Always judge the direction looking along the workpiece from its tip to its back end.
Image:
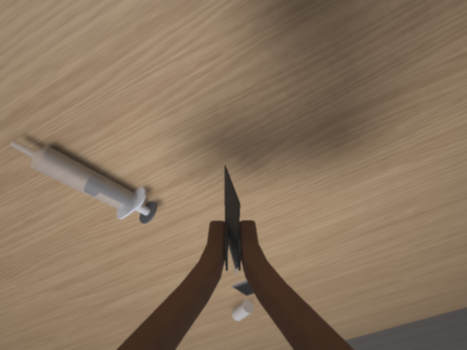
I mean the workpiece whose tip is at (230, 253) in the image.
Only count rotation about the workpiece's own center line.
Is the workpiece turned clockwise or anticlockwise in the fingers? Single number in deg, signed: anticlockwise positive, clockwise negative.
-14
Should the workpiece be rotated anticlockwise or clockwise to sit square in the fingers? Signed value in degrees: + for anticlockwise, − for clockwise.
14
